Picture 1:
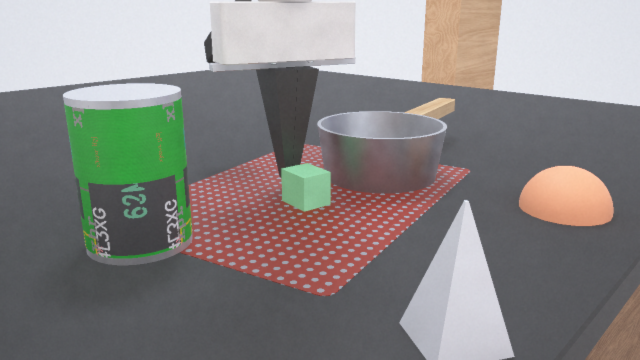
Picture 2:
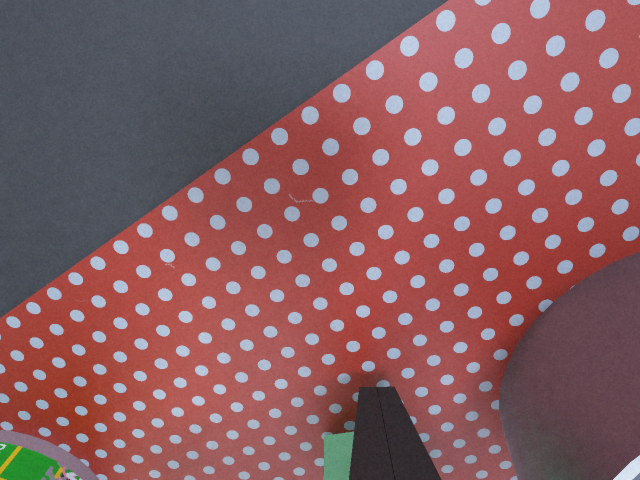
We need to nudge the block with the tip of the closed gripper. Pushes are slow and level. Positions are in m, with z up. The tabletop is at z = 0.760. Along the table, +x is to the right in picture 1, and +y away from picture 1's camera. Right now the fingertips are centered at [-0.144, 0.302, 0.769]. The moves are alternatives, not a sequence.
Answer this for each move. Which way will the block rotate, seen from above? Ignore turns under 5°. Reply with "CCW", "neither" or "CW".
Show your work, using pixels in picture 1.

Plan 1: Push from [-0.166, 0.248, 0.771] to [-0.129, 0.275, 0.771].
Center of mass: [305, 186]
Path: [258, 198] to [303, 187]
Looking along the push, its line passes 0.009 m left of the center of mass.
Pushing on the left turns it clockwise.
Answer: CW

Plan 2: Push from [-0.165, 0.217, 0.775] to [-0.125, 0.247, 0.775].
Center of mass: [305, 186]
Path: [255, 206] to [307, 193]
Looking along the push, its line passes 0.017 m right of the center of mass.
Pushing on the right turns it counterclockwise.
Answer: CCW

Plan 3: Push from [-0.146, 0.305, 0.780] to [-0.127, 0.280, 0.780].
Center of mass: [305, 186]
Path: [286, 167] to [306, 175]
Looking along the push, its line passes 0.008 m left of the center of mass.
Pushing on the left turns it clockwise.
Answer: CW
